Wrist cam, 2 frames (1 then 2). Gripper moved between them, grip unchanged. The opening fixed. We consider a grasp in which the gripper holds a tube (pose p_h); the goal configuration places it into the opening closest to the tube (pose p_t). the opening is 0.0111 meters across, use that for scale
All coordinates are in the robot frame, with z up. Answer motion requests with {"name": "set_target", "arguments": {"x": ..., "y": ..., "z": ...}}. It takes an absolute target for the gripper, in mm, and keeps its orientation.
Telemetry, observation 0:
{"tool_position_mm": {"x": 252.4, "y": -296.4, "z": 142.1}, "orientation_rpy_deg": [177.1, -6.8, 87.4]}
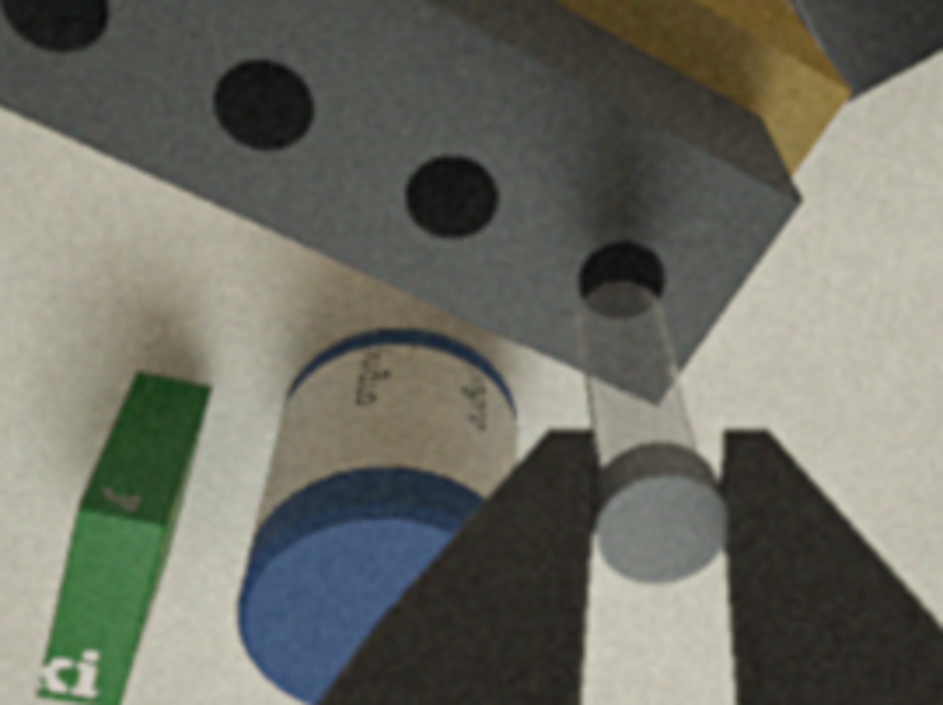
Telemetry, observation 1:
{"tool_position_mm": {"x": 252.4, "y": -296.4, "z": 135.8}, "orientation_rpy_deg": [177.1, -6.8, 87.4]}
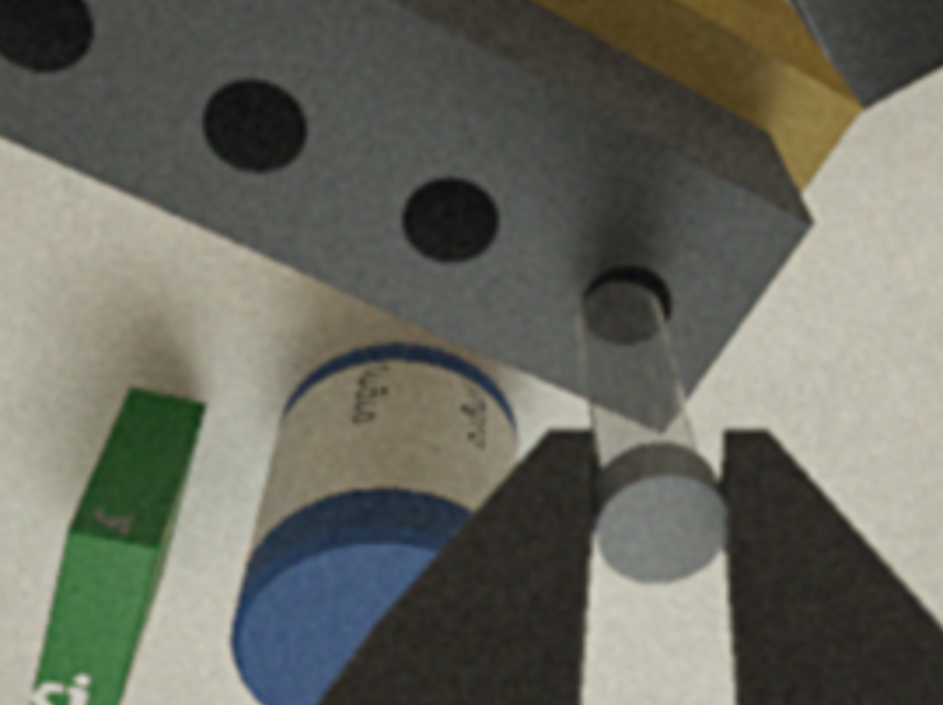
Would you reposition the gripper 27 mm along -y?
{"name": "set_target", "arguments": {"x": 252.4, "y": -323.4, "z": 135.8}}
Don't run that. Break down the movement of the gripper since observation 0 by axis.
{"x": 0.0, "y": 0.0, "z": -6.3}
